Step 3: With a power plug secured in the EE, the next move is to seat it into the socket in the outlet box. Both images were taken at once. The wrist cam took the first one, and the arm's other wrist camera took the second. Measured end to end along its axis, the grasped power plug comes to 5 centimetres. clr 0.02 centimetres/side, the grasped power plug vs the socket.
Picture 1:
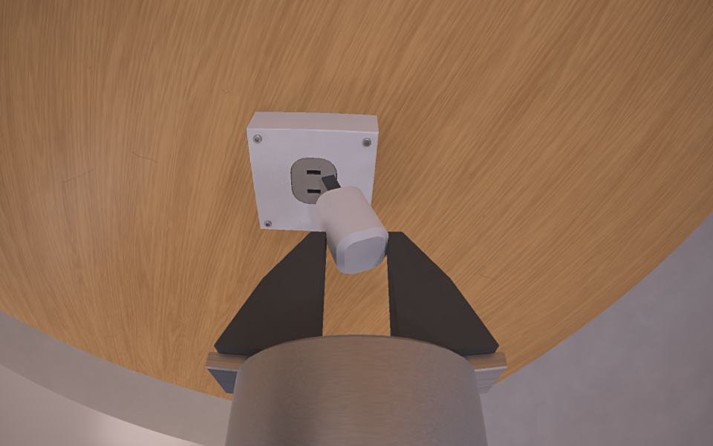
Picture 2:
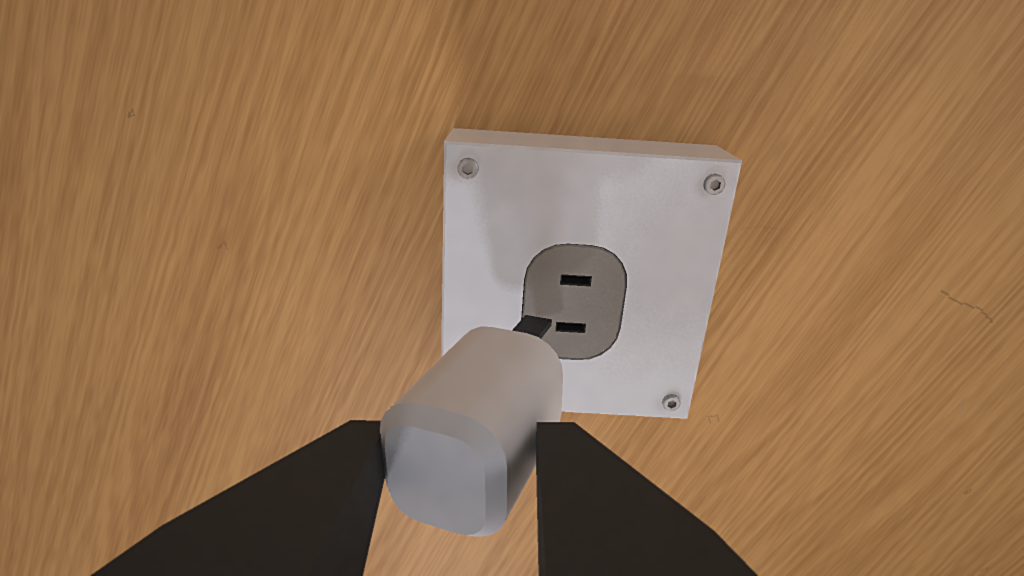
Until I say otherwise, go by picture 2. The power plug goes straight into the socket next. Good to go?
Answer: No. Swing the power plug's tail end 21 degrees to the right and 3 degrees further from the camera, pivoting on its tip. Twist it 3 degrees clockwise, as seen from its tail end. Shift the power plug 9.3 mm to the right and 3.8 mm nearer to the camera. Then slide it straight in.
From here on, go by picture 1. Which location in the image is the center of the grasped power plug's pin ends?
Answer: (328,187)
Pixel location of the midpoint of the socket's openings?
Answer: (313,182)
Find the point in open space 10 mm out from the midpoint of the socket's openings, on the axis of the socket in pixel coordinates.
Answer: (312,193)
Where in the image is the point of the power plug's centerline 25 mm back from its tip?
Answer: (344,217)
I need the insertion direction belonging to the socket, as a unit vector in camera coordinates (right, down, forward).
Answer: [0.00, -0.67, 0.74]
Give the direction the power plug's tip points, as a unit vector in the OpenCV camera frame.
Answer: [-0.36, -0.63, 0.69]
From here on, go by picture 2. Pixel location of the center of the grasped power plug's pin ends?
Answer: (538,344)
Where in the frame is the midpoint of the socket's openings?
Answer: (573,304)
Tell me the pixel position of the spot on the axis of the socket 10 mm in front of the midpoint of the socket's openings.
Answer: (576,322)
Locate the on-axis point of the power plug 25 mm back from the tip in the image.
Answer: (496,400)
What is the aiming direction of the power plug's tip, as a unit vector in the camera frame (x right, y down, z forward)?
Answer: [0.36, -0.37, 0.86]
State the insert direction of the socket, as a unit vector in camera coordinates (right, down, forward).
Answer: [0.01, -0.40, 0.92]
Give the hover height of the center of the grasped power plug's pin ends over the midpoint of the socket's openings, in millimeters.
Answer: 11.3
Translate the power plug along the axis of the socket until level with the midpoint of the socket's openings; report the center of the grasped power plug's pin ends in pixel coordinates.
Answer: (537,322)
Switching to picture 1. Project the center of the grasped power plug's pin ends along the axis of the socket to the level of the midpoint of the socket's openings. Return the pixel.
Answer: (329,174)
